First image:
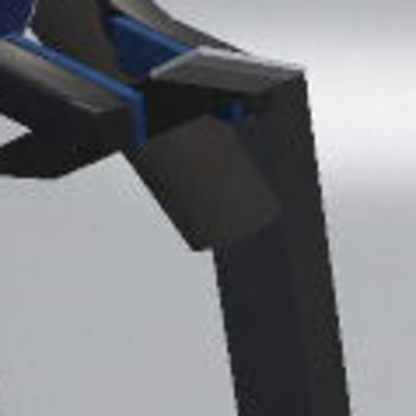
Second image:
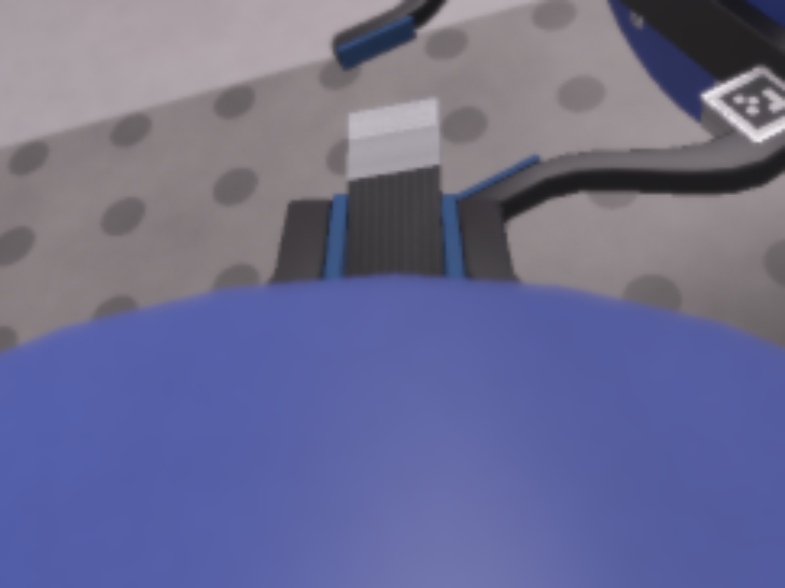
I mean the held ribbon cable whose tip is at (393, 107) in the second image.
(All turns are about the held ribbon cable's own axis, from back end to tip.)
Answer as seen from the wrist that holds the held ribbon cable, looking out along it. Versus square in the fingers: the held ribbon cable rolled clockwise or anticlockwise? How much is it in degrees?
anticlockwise, 18.8°
